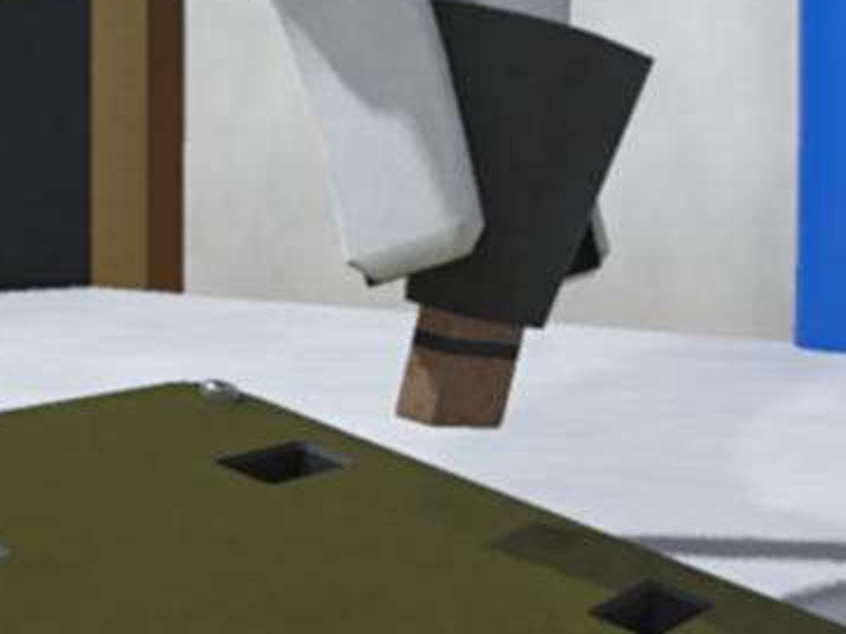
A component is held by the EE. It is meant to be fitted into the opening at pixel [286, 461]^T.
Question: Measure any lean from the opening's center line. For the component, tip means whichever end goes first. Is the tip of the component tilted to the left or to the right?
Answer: The tip is tilted to the right.
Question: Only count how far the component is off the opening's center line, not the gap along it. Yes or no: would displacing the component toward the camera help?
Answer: No
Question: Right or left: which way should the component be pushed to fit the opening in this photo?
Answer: It should be pushed to the left.
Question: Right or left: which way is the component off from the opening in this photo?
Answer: It's off to the right.
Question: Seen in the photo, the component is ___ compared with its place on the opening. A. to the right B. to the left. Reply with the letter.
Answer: A
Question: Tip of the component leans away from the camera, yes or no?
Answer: No
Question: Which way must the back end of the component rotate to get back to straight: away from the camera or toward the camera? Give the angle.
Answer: Toward the camera, 8°
